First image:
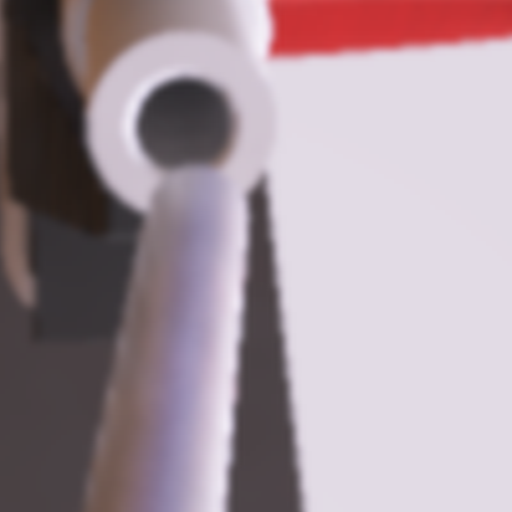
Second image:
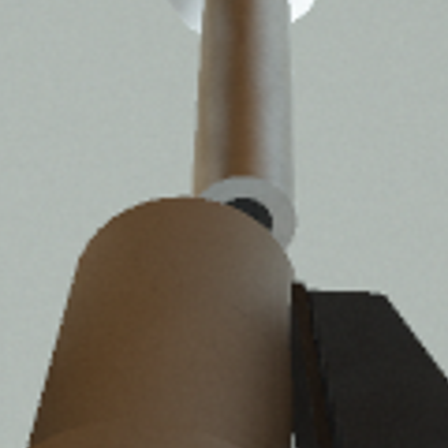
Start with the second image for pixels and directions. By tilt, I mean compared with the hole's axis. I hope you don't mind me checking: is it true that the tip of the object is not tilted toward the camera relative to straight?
Yes

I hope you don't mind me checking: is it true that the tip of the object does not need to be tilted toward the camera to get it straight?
No

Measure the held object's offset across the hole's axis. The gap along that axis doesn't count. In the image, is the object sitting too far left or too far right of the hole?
Right

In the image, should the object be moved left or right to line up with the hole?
Left

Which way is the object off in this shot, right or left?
It's off to the right.

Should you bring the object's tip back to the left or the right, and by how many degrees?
The left, 3°

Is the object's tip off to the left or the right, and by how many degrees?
The right, 3°

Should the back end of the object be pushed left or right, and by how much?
Right, 3°
